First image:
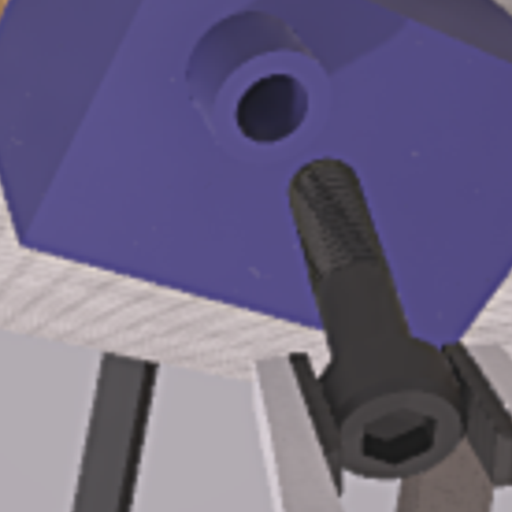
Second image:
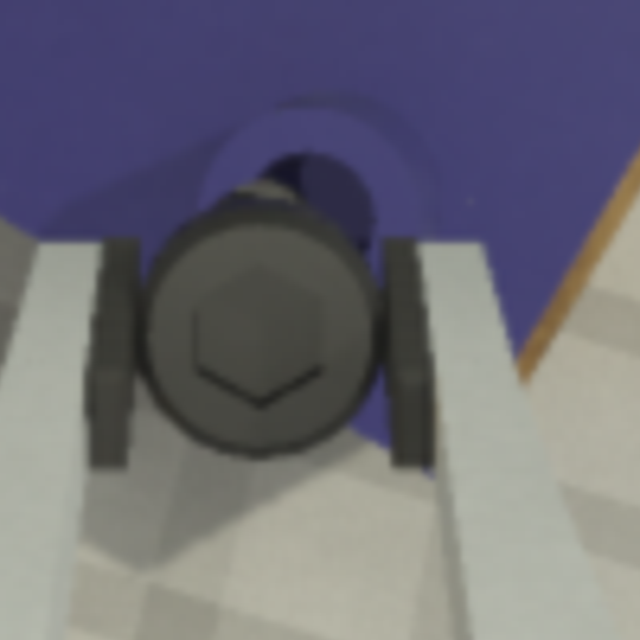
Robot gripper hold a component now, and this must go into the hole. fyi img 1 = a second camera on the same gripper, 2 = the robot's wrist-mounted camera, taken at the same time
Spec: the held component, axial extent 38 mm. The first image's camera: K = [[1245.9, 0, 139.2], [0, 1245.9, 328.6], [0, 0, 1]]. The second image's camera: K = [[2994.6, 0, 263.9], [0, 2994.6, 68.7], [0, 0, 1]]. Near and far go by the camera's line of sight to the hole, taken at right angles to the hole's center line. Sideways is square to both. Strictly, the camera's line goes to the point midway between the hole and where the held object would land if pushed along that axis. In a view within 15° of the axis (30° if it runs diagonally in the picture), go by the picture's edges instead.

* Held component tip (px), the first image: (322, 187)
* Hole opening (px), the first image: (272, 109)
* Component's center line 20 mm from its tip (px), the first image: (357, 303)
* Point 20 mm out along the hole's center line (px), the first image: (333, 196)
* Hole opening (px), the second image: (308, 219)
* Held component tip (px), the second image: (260, 245)
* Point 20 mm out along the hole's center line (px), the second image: (250, 263)
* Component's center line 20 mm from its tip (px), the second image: (260, 287)
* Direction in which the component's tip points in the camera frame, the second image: [0.00, -0.06, 1.00]
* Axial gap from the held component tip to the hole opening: 17 mm
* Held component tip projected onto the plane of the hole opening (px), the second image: (309, 209)
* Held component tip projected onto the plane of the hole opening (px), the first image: (271, 114)
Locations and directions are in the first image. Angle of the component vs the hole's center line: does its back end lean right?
No
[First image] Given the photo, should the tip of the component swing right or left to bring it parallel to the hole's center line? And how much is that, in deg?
10° left
